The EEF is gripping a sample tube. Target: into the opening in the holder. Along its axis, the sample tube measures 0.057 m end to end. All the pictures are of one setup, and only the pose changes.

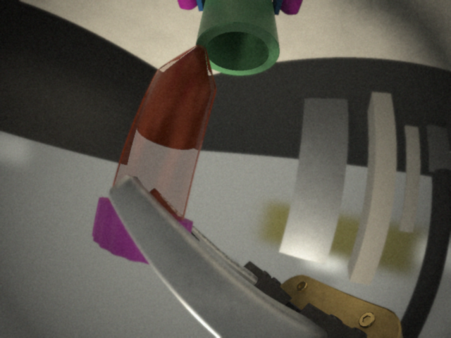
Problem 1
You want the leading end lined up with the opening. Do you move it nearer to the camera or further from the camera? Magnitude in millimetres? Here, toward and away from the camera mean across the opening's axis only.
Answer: 1 mm further
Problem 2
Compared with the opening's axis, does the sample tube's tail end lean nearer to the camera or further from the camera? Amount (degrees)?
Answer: 9° nearer
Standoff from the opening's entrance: 1 mm

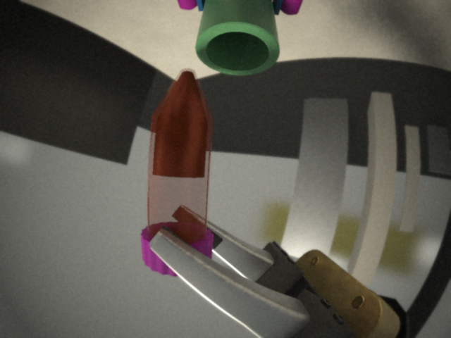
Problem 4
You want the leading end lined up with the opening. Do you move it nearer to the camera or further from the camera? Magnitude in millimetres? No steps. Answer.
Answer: 2 mm nearer
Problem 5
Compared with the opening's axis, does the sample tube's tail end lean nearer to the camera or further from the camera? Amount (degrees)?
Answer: 5° further
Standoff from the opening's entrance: 8 mm

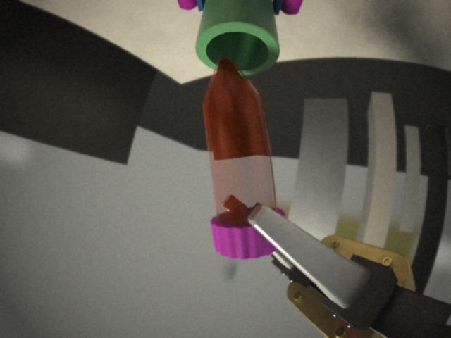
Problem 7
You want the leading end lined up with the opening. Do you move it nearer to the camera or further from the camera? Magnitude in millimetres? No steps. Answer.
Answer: 1 mm nearer
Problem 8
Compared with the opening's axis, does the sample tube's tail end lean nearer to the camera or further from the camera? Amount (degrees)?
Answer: 4° further
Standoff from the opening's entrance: 2 mm

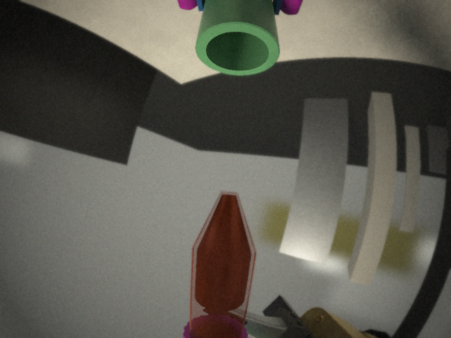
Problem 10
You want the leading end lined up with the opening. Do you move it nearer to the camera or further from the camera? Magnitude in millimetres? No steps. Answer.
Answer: 0 mm
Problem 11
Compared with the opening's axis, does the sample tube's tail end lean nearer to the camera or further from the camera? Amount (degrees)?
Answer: 0°
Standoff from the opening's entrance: 43 mm

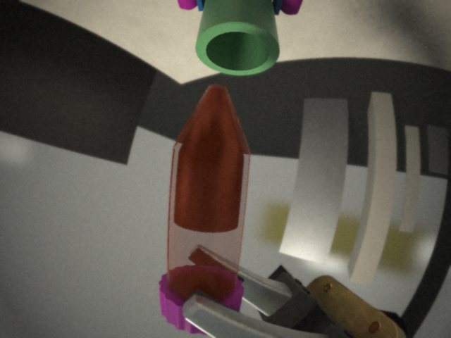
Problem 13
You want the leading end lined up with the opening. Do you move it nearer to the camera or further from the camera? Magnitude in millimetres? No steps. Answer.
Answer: 8 mm further
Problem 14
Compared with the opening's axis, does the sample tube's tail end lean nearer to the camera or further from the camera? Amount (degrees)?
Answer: 3° further
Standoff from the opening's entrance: 19 mm

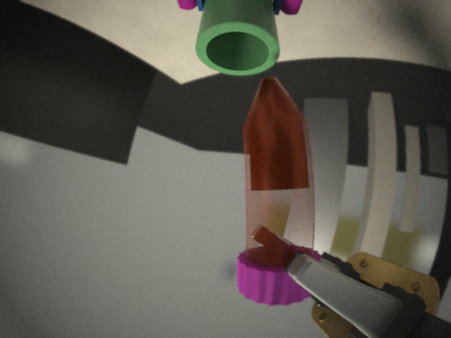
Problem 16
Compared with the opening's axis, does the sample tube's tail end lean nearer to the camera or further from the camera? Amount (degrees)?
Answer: 3° nearer
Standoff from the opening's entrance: 10 mm

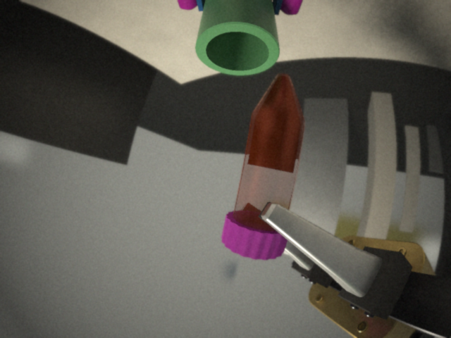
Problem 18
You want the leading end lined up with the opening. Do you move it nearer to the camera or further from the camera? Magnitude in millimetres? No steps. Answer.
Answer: 7 mm nearer
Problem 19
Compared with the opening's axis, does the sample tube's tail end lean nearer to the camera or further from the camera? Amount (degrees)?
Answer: 6° further
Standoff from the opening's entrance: 4 mm

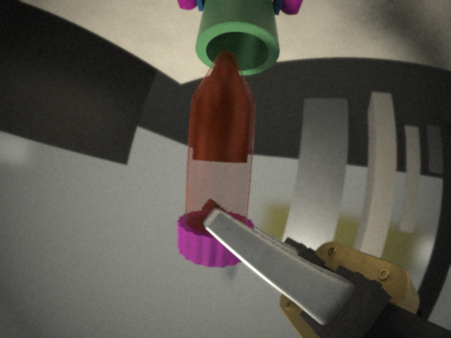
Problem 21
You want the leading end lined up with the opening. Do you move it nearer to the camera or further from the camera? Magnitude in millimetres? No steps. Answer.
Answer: 4 mm further
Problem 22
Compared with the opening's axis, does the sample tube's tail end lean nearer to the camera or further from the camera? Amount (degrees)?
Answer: 9° further
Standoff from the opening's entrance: 4 mm
